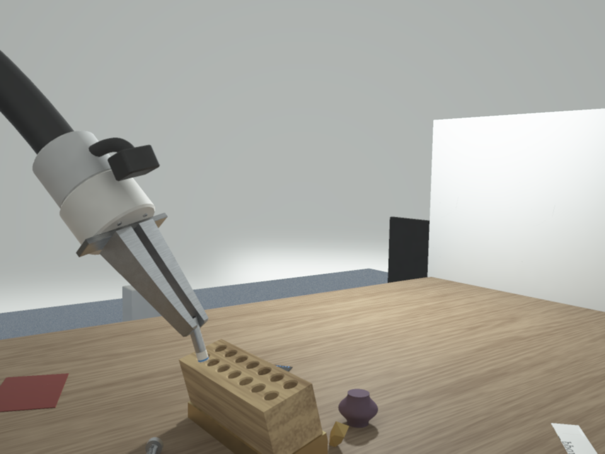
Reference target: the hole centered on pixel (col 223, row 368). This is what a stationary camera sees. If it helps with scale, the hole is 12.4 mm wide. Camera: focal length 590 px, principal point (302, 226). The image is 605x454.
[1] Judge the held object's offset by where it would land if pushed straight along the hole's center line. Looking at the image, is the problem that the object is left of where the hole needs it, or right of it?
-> It's left of it.
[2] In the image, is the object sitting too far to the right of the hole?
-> No
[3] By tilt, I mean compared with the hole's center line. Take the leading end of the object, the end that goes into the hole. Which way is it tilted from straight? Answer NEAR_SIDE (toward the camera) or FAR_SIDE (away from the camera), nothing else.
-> NEAR_SIDE
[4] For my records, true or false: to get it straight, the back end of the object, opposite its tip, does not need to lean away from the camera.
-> True
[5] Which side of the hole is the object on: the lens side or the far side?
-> the far side
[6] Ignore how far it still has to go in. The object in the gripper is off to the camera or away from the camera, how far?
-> Away from the camera, 6.0 mm.
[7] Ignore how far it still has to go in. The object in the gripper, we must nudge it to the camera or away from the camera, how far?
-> To the camera, 6.0 mm.
